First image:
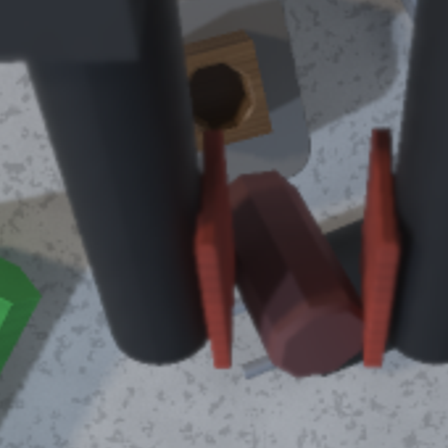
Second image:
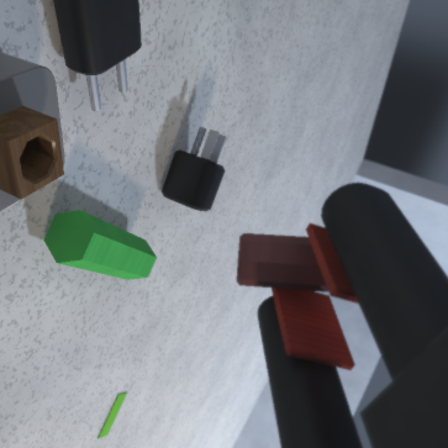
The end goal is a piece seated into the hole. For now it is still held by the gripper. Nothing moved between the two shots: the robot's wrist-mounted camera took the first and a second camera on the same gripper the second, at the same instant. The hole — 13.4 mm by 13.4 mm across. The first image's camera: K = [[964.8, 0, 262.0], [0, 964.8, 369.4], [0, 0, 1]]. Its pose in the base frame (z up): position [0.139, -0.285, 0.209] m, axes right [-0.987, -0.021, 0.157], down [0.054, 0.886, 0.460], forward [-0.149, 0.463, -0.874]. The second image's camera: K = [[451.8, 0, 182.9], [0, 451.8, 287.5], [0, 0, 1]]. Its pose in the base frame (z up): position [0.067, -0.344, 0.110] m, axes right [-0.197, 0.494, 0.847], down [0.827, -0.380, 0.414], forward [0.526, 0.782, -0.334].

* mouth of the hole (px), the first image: [218, 99]
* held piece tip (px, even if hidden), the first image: [250, 205]
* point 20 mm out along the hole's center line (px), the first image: [230, 122]
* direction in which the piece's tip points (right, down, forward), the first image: [-0.33, -0.73, 0.60]
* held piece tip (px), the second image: [238, 259]
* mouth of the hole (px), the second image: [39, 159]
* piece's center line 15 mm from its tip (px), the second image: [297, 263]
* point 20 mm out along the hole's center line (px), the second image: [90, 181]
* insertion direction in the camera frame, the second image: [-0.85, -0.41, 0.33]
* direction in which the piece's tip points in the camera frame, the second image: [-0.99, -0.07, 0.13]
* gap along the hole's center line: 69.7 mm
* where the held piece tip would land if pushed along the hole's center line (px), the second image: [38, 170]
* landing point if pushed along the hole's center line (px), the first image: [200, 98]

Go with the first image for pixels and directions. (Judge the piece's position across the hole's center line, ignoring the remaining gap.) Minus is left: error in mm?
-3.6 mm

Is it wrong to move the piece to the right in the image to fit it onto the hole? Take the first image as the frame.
No

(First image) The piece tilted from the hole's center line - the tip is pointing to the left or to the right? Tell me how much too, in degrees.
left, 11.1°

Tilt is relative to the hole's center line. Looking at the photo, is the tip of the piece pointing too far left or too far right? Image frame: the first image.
It's pointing too far left.

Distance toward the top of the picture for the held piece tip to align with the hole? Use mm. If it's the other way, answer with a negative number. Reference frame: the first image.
-0.3

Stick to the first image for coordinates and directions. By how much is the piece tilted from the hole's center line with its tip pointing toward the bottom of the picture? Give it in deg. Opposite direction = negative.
-21.3

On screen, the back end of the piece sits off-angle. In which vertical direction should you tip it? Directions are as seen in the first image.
Up

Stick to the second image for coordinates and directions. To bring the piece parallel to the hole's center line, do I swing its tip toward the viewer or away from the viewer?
away

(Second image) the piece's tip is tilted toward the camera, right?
yes
